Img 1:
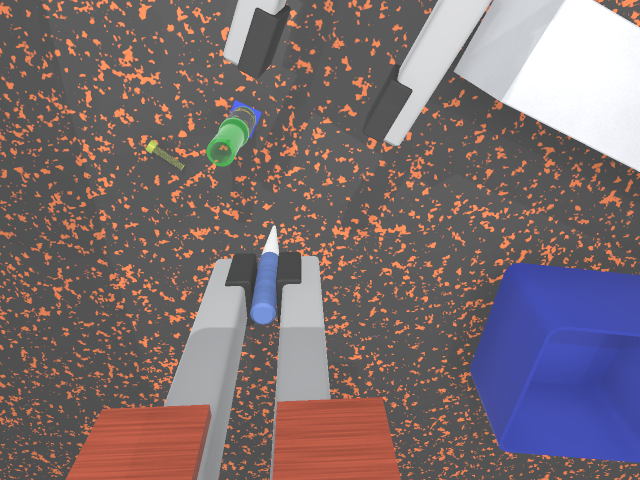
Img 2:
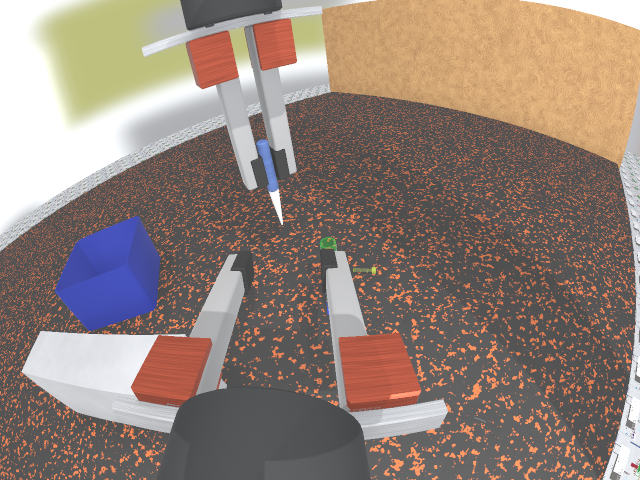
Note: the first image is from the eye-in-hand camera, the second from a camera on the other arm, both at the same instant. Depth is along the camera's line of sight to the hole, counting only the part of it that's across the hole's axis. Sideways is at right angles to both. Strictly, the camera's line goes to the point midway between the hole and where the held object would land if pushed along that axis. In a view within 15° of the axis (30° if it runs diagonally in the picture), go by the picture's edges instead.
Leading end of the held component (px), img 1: (274, 227)
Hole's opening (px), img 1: (220, 152)
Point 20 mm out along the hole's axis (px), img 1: (213, 164)
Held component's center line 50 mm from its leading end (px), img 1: (267, 278)
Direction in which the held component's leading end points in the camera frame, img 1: [-0.04, -0.41, 0.91]
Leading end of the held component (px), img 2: (282, 224)
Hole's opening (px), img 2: (327, 242)
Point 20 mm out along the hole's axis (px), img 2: (325, 223)
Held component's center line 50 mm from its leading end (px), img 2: (269, 171)
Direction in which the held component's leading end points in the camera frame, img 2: [0.11, 0.71, 0.69]
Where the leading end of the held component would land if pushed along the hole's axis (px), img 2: (284, 230)
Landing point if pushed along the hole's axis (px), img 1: (275, 221)

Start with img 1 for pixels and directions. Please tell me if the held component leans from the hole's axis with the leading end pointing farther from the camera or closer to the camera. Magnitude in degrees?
0 degrees

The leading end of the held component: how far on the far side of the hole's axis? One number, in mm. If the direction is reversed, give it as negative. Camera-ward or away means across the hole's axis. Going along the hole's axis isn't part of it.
23.0

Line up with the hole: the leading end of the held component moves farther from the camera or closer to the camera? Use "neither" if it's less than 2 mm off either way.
Closer

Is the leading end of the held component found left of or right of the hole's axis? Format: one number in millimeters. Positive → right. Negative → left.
33.6

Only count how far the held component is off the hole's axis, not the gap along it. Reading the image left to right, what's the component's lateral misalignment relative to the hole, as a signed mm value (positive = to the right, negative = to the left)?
+33.6 mm

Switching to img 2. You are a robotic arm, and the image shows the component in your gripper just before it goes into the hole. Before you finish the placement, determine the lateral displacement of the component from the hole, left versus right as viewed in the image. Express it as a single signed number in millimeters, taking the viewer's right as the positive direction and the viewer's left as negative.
-32.8 mm
